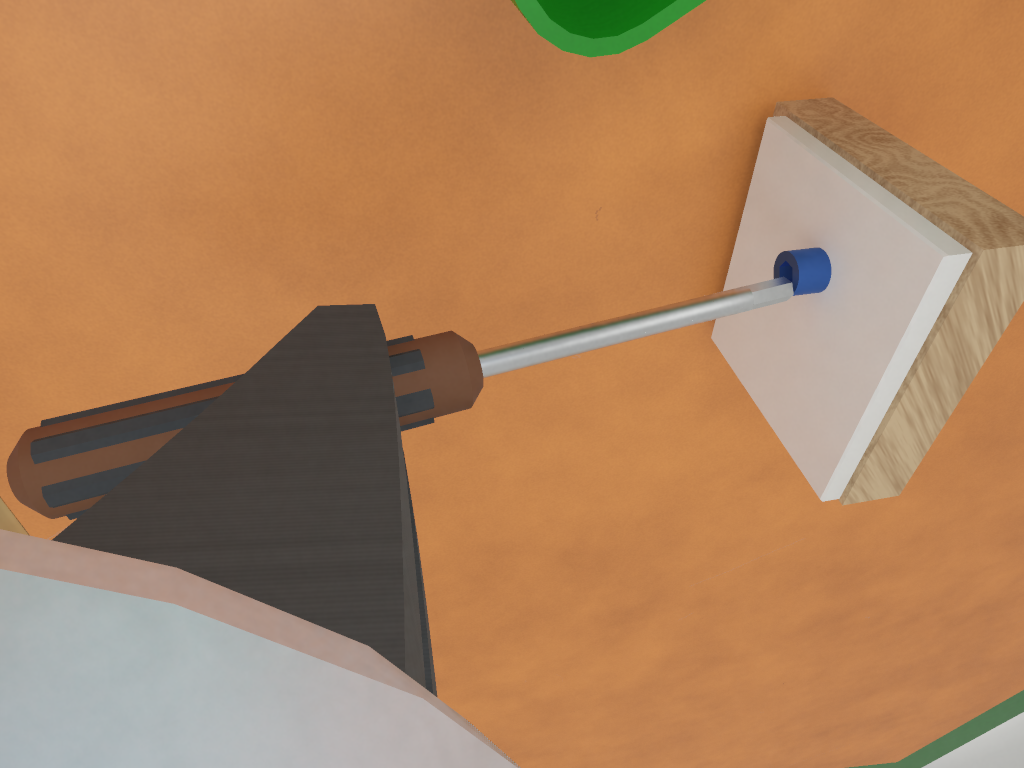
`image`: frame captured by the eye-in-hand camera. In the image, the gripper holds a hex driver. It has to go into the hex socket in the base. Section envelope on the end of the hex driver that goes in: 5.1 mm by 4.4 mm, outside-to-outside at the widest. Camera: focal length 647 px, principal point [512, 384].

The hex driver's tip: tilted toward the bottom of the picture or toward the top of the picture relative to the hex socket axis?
up
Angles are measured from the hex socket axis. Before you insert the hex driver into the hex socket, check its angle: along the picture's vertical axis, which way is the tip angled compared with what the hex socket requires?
Up
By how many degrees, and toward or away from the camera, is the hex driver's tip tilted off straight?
7 degrees, away from the camera.
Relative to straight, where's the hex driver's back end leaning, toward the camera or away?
It's leaning toward the camera.
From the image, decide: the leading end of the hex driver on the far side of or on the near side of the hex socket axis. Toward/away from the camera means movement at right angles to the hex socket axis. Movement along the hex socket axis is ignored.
near side
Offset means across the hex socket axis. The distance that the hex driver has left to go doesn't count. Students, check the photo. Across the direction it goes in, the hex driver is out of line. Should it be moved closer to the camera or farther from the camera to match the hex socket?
Farther
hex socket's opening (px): [785, 273]
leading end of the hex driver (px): [786, 288]
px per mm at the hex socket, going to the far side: 2.7
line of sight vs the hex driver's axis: 52°
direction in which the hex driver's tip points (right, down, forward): [0.94, -0.24, 0.25]
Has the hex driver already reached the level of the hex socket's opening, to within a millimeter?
yes
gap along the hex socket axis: 1 mm
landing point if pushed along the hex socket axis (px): [788, 288]
